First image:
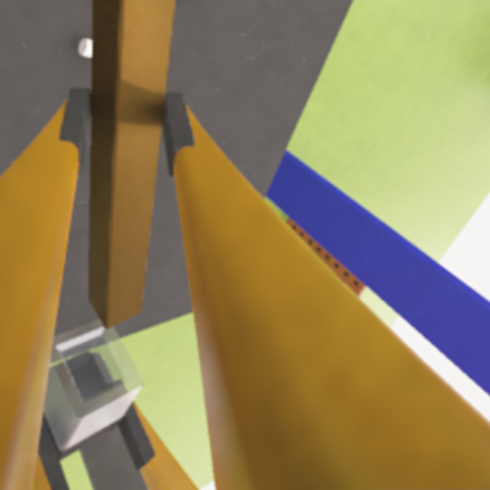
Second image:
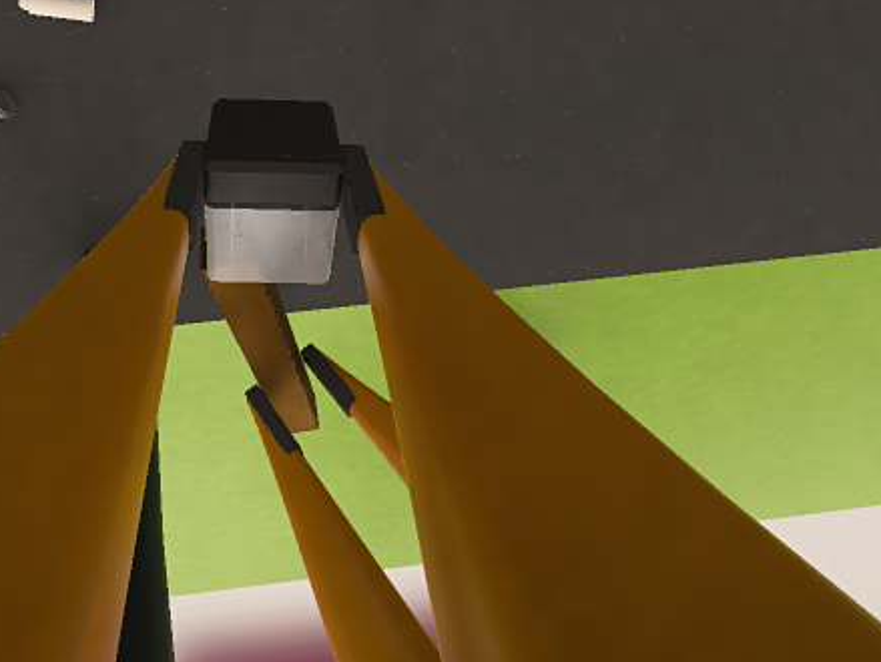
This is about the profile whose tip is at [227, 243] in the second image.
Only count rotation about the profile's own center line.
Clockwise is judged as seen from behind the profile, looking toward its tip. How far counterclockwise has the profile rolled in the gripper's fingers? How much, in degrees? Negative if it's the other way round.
30

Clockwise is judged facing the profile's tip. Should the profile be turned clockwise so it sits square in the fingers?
No

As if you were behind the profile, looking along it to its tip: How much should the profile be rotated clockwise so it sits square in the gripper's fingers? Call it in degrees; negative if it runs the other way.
30
